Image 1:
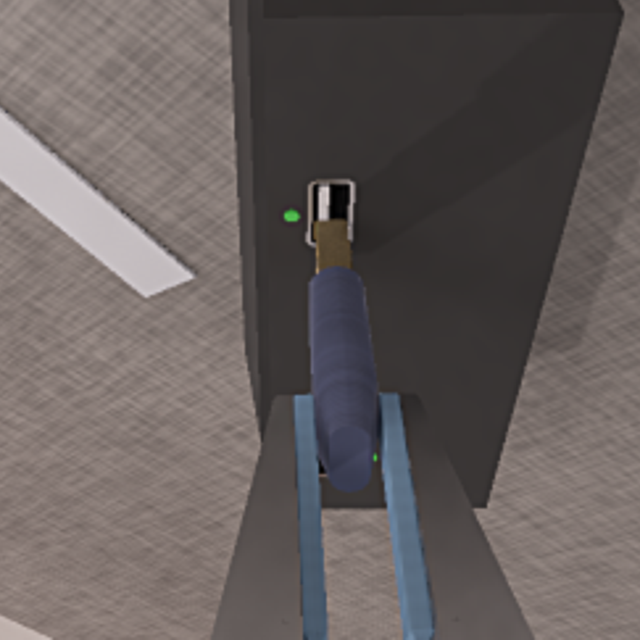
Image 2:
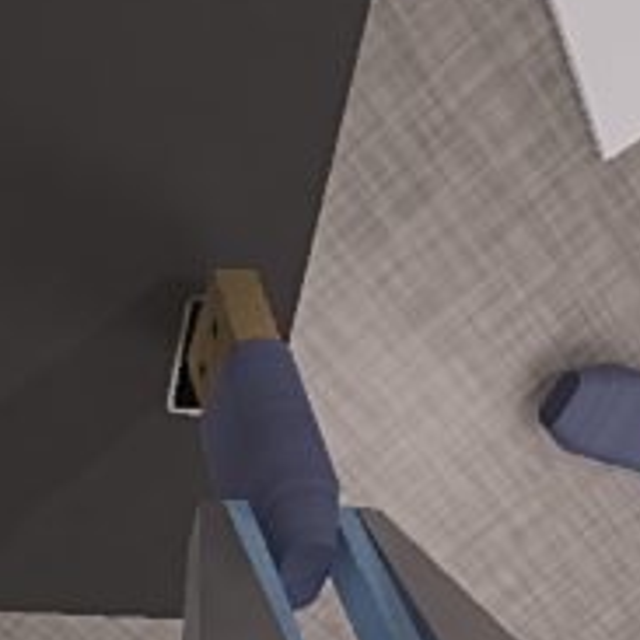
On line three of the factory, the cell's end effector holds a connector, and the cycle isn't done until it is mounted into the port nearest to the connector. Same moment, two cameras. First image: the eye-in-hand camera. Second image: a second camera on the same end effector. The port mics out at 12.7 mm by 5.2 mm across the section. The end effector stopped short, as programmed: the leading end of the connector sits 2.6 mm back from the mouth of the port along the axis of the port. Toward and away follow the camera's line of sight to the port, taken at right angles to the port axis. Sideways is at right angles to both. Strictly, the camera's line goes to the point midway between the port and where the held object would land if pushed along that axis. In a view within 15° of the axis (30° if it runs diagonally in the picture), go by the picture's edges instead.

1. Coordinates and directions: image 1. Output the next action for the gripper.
Swing the connector's back end 16.6 degrees to the far side, pivoting on its tip. Move the connector 6 mm to the near side. Then guide it straight in.
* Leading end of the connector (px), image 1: (331, 255)
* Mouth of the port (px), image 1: (330, 214)
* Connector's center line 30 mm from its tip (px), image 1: (346, 418)
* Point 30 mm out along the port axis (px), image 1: (347, 419)
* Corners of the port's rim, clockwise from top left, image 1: (312, 183), (350, 182), (347, 243), (310, 243)
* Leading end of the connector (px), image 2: (219, 315)
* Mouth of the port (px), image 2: (205, 356)
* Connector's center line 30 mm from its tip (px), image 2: (286, 528)
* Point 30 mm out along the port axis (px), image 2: (284, 493)
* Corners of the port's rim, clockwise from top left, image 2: (192, 299), (240, 302), (217, 410), (171, 408)
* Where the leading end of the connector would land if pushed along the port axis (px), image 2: (213, 306)
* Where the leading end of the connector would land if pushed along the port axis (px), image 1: (330, 240)
